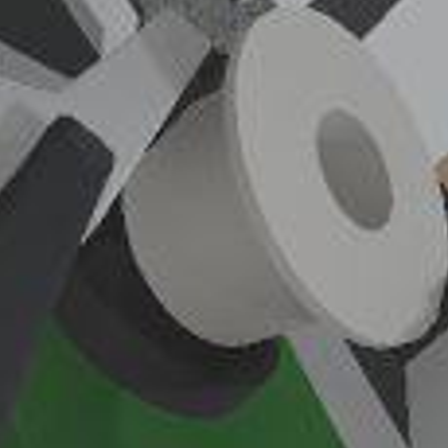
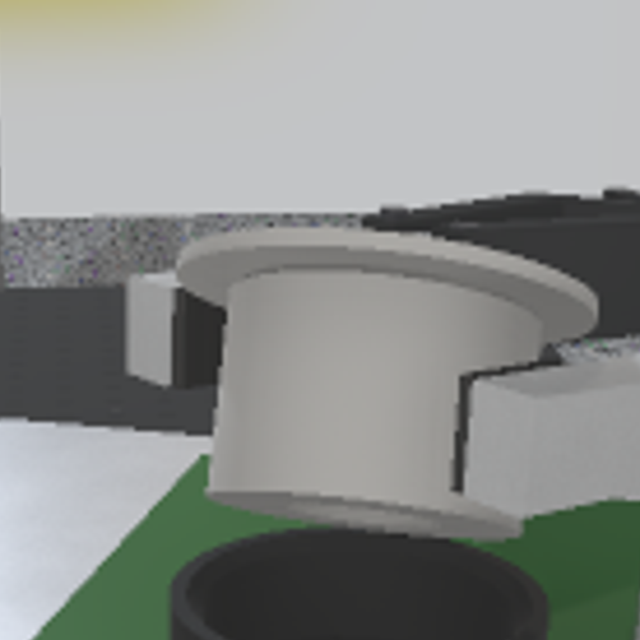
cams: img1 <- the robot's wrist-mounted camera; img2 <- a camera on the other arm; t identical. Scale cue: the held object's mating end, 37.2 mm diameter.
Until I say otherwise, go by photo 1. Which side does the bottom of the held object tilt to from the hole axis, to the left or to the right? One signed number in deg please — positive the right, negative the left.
-18.4

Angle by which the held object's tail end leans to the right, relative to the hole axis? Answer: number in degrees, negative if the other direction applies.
+18.4

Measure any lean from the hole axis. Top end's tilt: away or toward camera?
toward
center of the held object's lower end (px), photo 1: (211, 229)
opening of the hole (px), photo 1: (172, 271)
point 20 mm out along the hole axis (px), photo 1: (254, 185)
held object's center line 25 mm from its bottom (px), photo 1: (341, 175)
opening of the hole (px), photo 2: (359, 594)
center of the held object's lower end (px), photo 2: (363, 515)
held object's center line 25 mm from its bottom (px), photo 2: (385, 306)
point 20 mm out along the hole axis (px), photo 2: (365, 433)
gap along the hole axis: 10.0 mm
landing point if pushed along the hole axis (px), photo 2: (360, 595)
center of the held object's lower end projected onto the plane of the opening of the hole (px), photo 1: (172, 271)
